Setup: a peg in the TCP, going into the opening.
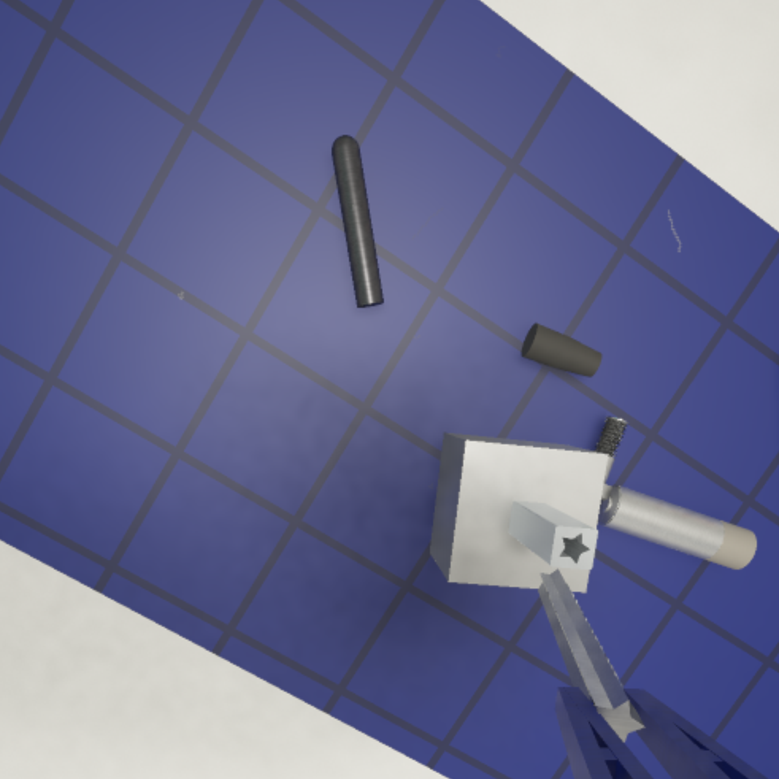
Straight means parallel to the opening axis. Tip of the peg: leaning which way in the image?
Right
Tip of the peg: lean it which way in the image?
Left
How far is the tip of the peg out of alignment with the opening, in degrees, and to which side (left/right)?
12 degrees, right
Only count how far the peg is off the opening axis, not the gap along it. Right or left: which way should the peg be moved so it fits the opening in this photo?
right
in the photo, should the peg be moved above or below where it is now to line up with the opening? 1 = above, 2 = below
1
